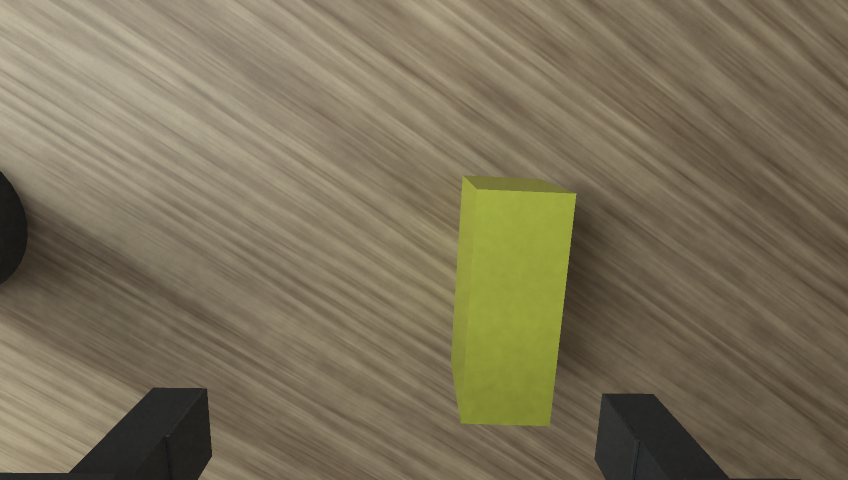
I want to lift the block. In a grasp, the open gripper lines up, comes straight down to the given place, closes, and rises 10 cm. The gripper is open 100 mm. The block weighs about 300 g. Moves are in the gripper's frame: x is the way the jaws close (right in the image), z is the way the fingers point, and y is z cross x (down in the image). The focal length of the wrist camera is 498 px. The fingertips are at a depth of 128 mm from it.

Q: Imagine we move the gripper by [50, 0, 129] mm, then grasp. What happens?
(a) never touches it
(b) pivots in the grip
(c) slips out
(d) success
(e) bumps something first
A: d

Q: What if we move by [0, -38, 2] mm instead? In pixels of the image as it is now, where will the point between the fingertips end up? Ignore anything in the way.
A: [409, 282]

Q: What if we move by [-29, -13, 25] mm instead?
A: [312, 334]
